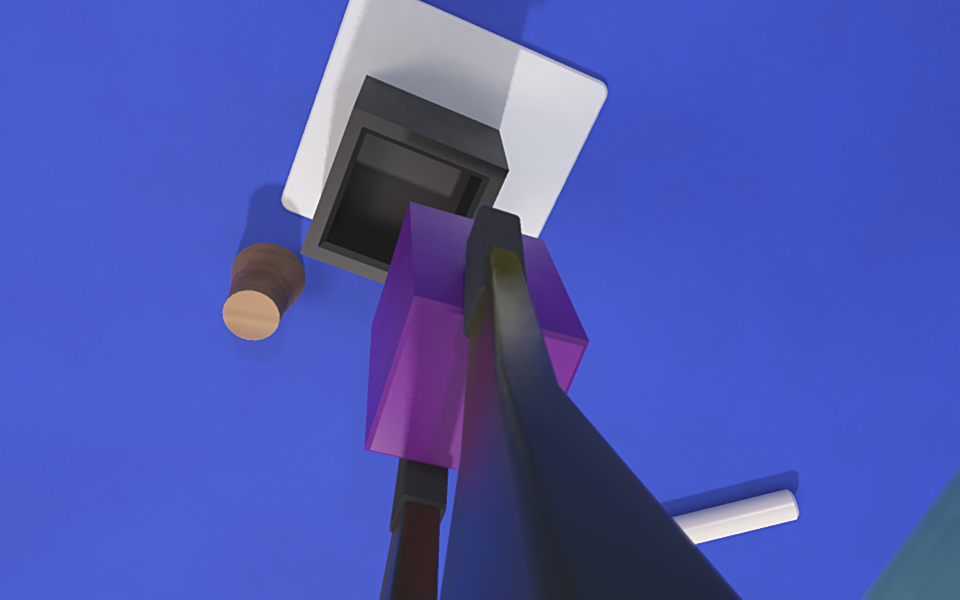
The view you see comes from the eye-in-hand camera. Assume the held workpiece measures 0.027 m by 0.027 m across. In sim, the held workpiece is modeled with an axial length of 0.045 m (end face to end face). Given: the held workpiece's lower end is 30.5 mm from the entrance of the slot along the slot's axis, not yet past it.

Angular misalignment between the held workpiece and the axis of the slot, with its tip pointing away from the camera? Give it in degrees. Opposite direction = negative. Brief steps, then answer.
If it were straight, the held workpiece would be seen about 25° from end-on
It's seen about 23° from end-on
Its tail end leans 25 - 23 = 2° closer to the camera, so its tip points farther from the camera
So: 2
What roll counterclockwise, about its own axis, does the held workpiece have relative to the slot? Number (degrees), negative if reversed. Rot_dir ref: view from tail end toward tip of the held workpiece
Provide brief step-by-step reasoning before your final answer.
Across its tip, its midline runs from (393, 264) to (516, 297)
Matched to the slot, that would run from (395, 260) to (514, 302)
So it's rolled about 5° counterclockwise
So: 5
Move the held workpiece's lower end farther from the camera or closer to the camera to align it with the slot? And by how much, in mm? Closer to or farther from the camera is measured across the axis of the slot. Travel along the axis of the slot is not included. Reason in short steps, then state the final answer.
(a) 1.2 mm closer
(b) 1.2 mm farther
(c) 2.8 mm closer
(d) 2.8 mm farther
Tip at (456, 281), slot at (402, 212)
Gap along the axis ≈ 30.5 mm
Pushed straight in, it lands at (453, 226)
Its miss has a component of 11.5 px farther from the camera
Scale that way ≈ 4.1 px/mm
Offset = 11.5 / 4.1 = 2.8 mm
So: c
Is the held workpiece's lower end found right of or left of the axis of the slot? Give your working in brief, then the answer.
Tip at (456, 281), slot at (402, 212)
Gap along the axis ≈ 30.5 mm
Pushed straight in, it lands at (453, 226)
Its miss has a component of 51.5 px right
Scale that way ≈ 4.37 px/mm
Offset = 51.5 / 4.37 = 11.8 mm
So: Right
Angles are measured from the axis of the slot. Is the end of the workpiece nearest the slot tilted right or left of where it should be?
left
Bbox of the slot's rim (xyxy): [324, 134, 482, 284]
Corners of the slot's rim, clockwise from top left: (366, 134), (482, 181), (436, 284), (324, 243)
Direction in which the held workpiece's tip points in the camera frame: [-0.09, -0.41, 0.91]
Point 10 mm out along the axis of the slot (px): (400, 228)
